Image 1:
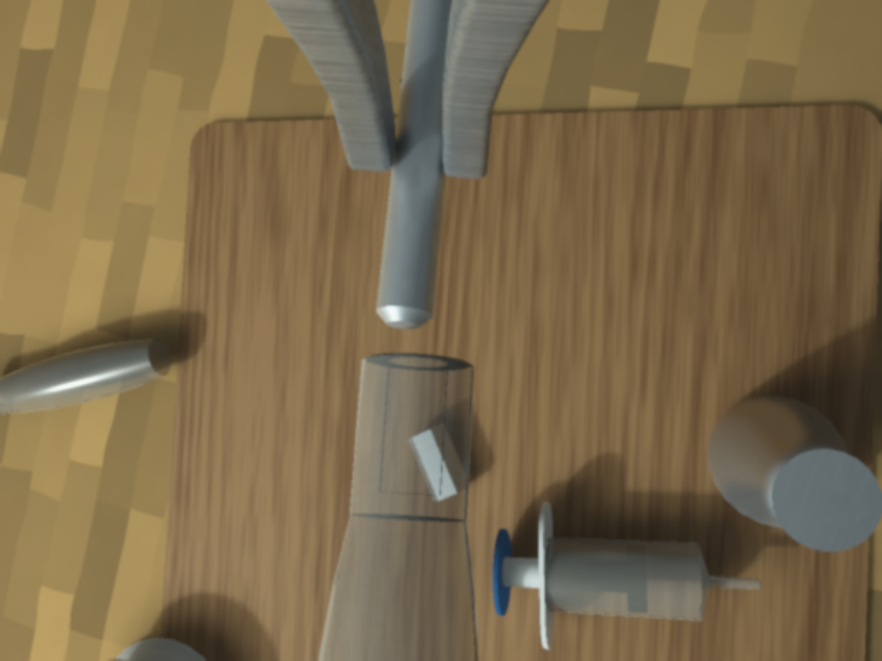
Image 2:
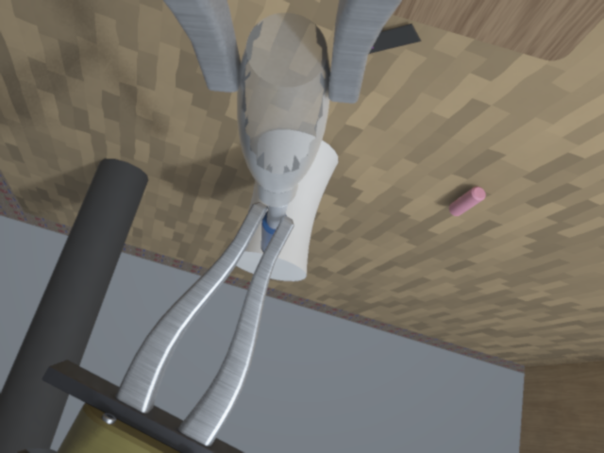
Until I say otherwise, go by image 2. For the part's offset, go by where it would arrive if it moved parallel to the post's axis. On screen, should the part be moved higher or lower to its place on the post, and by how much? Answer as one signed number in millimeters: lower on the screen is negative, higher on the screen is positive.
-2.5 mm

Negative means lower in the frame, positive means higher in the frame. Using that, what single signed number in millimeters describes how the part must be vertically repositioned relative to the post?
-2.5 mm

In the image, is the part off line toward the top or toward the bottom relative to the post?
Toward the top

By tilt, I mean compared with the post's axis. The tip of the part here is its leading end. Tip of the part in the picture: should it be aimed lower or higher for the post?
higher

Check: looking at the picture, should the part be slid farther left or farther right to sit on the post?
Farther right

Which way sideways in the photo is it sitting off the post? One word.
left
